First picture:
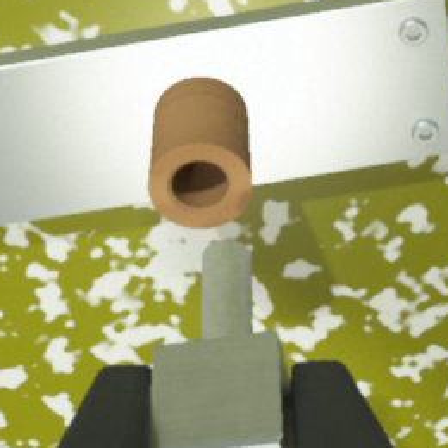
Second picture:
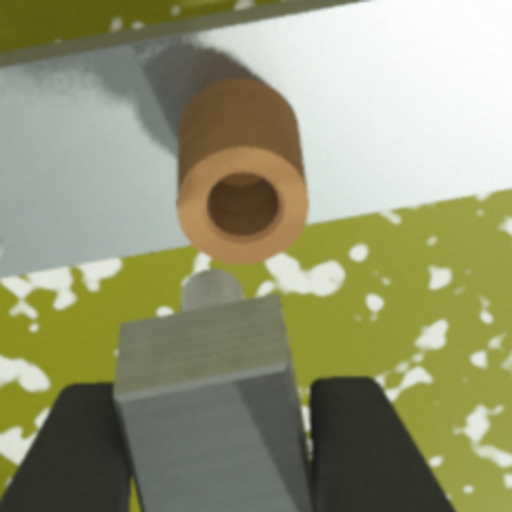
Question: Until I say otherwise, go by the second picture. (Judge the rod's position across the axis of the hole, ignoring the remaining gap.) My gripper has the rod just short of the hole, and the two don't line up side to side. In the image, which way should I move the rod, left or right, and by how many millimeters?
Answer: Right, 3.8 mm

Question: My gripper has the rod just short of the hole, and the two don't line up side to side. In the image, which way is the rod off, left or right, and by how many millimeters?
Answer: Left, 3.8 mm

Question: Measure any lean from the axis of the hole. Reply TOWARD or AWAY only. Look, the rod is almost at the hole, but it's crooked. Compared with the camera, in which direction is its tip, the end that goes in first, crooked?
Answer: AWAY

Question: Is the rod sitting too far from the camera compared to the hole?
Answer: Yes

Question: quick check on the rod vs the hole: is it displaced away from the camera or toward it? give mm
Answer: away from the camera, 1.2 mm
